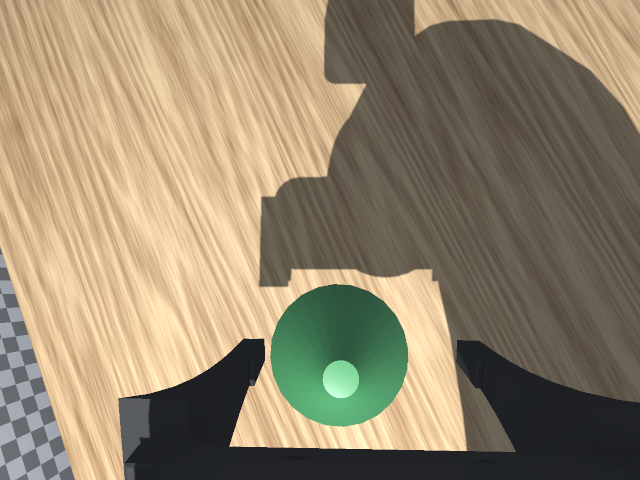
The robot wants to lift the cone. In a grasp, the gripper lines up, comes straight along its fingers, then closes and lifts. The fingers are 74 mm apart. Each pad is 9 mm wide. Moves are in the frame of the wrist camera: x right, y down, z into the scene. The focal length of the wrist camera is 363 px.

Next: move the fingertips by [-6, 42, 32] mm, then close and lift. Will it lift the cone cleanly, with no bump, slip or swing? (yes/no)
no

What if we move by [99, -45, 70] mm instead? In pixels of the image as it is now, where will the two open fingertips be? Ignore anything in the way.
[451, 236] and [581, 236]

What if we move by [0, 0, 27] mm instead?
[273, 331] and [433, 332]

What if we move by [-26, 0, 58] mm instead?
[233, 317] and [367, 318]

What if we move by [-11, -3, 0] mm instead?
[237, 340] and [428, 342]

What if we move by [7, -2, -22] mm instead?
[276, 363] and [503, 365]

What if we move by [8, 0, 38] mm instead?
[292, 326] and [443, 327]

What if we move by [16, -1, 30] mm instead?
[307, 327] and [465, 328]

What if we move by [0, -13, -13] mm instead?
[259, 324] and [469, 325]
